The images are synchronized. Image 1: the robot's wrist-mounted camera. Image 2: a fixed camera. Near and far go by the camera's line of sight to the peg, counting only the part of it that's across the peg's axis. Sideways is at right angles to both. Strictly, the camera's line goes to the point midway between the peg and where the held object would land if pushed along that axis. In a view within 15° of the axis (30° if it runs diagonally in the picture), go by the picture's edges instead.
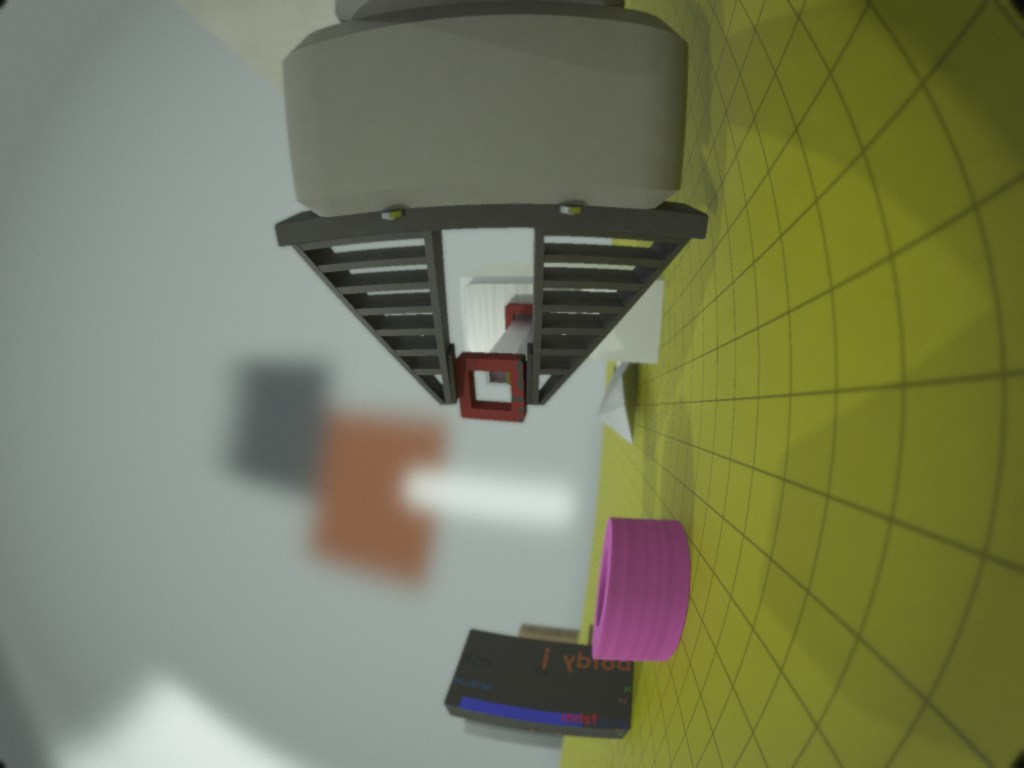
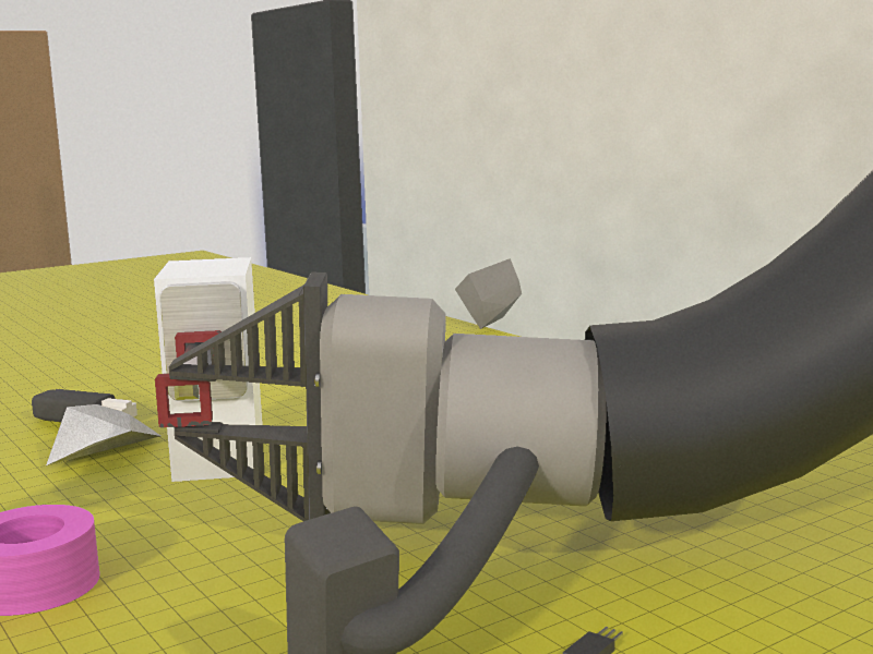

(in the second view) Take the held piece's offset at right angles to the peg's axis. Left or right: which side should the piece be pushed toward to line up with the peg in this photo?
left
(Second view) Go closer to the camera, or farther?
Closer.
